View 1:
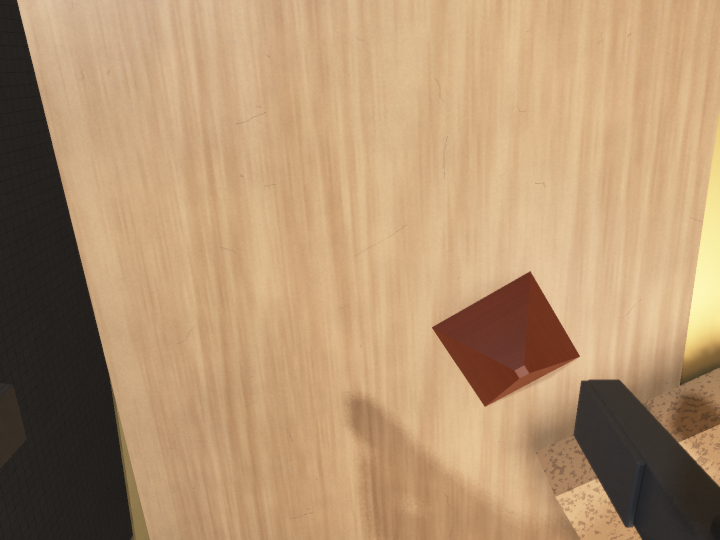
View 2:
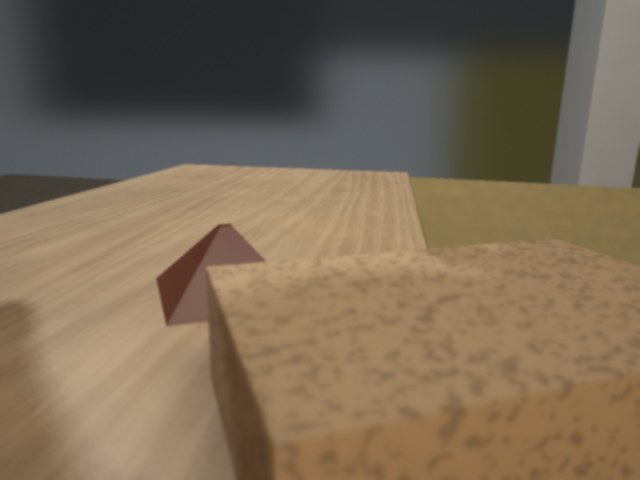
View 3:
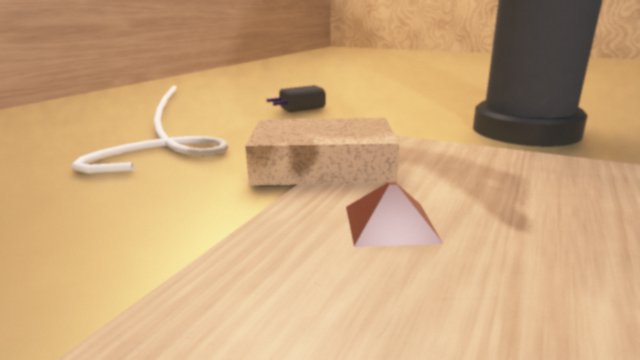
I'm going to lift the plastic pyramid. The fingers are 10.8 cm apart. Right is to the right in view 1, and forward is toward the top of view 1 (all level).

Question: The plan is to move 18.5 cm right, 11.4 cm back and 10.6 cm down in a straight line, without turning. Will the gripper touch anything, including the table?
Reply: Yes
